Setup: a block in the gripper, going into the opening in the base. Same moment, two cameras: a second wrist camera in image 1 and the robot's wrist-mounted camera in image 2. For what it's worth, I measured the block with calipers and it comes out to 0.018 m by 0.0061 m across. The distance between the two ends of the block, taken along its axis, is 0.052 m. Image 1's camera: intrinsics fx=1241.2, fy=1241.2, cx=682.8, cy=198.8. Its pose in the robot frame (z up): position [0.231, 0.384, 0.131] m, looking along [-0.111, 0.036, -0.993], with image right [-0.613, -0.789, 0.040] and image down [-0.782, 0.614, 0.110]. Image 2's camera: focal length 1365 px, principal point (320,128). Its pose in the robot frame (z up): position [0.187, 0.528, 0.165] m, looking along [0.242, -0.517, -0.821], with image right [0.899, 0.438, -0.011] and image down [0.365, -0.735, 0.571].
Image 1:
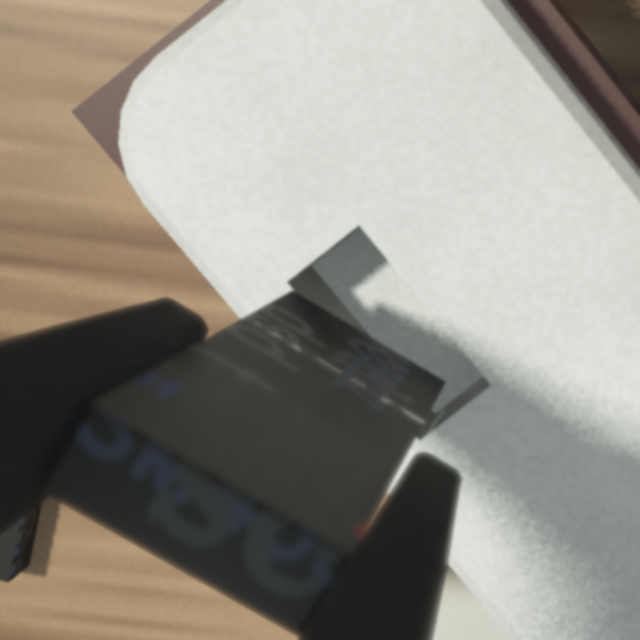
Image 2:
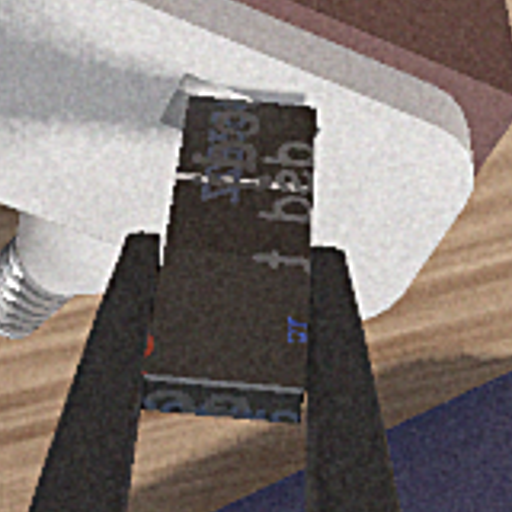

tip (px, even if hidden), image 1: (354,360)
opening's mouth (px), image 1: (389,334)
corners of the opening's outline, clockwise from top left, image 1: (286,281), (358,224), (491,385), (419,440)
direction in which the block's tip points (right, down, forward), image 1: [-0.08, -0.06, 1.00]
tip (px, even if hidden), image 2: (251,115)
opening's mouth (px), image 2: (240,125)
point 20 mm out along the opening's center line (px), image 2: (231,211)
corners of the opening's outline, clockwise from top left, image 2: (184,72), (322,127), (293,175), (158,122)
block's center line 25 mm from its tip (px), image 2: (239,236)
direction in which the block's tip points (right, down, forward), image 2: [0.02, -0.62, 0.78]
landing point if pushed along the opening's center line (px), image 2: (252,105)
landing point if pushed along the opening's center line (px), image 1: (360,355)

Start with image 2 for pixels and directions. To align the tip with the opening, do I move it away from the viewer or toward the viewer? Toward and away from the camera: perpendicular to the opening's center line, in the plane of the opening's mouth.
away

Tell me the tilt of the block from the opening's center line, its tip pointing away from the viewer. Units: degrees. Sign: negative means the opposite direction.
-4

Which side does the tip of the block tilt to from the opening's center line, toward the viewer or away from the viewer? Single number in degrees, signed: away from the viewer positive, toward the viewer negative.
-4

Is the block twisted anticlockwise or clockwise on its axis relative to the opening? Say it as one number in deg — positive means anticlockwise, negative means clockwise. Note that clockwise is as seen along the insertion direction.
20

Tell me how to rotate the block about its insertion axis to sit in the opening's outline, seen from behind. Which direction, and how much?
Clockwise, 20 degrees

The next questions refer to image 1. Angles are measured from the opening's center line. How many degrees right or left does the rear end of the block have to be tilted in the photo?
2° left.

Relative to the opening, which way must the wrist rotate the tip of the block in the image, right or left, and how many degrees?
Right, 2 degrees

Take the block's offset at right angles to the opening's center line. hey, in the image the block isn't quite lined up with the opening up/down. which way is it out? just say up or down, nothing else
down

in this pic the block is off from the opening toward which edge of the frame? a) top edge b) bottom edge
b
